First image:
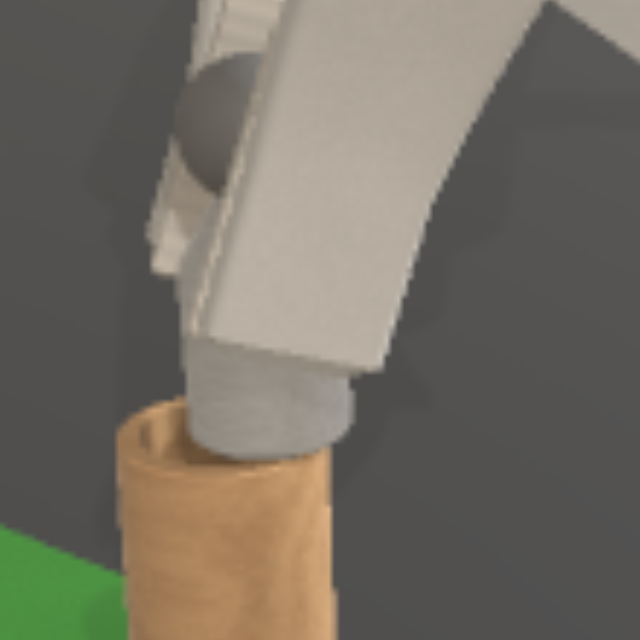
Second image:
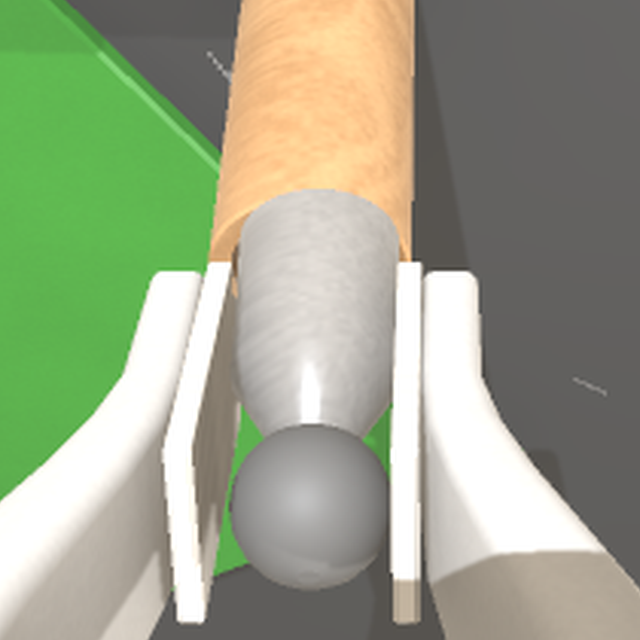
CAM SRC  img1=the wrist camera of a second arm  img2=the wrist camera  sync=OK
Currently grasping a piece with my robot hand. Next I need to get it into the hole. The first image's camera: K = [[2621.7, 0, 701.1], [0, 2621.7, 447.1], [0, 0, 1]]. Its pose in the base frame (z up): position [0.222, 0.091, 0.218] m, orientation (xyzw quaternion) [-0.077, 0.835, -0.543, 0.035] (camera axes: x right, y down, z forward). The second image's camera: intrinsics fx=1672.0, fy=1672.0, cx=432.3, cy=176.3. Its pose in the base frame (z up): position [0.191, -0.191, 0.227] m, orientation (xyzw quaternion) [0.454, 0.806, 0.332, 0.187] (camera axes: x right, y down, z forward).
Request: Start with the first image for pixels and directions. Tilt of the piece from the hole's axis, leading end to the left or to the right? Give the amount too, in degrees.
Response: 1.2° right
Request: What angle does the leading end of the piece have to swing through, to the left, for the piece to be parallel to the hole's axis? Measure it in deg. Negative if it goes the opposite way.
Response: +1.2
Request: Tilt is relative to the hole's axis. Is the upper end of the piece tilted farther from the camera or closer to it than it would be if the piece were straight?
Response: closer
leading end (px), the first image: (271, 427)
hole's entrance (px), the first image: (221, 432)
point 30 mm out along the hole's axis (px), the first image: (206, 140)
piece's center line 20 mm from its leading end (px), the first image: (258, 238)
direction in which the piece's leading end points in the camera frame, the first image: [-0.01, 0.90, 0.43]
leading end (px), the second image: (320, 239)
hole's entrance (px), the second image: (310, 268)
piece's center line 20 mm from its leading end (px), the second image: (314, 403)
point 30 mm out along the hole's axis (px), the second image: (292, 518)
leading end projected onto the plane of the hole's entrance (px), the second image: (320, 236)
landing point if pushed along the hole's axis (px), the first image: (271, 431)
